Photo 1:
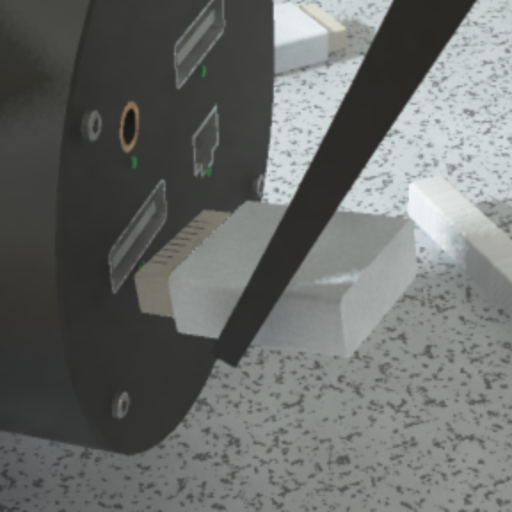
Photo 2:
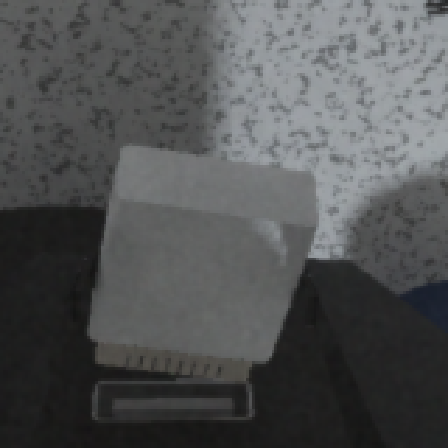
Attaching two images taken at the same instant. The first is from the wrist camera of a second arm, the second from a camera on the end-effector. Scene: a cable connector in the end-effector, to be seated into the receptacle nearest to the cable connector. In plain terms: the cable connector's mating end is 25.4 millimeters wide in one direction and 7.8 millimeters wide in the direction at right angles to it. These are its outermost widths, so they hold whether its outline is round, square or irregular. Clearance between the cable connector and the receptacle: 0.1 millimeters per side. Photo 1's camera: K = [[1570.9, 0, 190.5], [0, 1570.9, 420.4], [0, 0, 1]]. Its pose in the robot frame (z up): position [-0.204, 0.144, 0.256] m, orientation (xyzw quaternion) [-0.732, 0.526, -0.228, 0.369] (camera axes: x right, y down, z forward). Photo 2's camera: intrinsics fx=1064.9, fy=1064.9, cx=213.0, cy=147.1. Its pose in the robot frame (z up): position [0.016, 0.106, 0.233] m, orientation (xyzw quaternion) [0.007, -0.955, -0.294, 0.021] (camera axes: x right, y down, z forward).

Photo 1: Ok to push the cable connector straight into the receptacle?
No. Swing the cable connector's back end 12 degrees away from the viewer, pivoting on its tip. Turn it 2 degrees anticlockwise, as seen from its back end. Shift the cable connector 3.5 mm toward the top of the picture and 2.6 mm toward the viewer. Then push it straight in.
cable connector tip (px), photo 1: (173, 259)
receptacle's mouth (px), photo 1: (138, 234)
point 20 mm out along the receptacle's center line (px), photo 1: (245, 250)
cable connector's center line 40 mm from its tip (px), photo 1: (377, 286)
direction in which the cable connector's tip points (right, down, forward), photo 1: [-0.85, -0.16, 0.49]
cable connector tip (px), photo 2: (172, 355)
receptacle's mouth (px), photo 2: (173, 400)
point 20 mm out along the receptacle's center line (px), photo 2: (173, 312)
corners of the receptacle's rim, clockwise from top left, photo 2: (97, 382), (247, 381), (250, 417), (95, 419)
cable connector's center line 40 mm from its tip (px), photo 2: (218, 187)
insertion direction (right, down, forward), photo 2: [-0.03, 0.83, 0.56]
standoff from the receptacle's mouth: 6.2 mm
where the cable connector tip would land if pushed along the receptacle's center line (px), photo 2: (172, 381)
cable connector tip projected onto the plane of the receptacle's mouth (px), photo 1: (140, 254)

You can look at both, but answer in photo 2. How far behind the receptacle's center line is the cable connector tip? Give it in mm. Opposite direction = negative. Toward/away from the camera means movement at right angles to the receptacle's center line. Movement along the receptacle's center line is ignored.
+4.3

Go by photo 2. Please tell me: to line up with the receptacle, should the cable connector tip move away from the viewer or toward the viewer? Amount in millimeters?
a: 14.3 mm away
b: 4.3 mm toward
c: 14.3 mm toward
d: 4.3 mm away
b

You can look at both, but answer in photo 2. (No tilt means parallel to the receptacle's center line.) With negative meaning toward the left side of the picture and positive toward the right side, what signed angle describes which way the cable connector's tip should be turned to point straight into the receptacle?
+9°

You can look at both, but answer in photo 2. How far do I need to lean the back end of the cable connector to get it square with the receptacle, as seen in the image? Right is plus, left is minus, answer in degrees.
-9°
